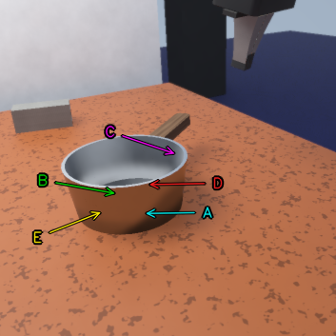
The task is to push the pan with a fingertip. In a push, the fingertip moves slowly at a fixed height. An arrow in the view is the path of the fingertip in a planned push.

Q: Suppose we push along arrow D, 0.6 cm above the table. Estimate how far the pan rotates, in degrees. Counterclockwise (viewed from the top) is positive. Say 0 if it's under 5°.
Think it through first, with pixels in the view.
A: The push goes from (204, 183) to (150, 184).
In the view, it goes mostly left.
The center of mass is at (131, 184). Projected to the push's height, it's at (132, 196).
The push's line passes above the center of mass.
Pushing left, above the center of mass, turns it counterclockwise.
Answer: 11
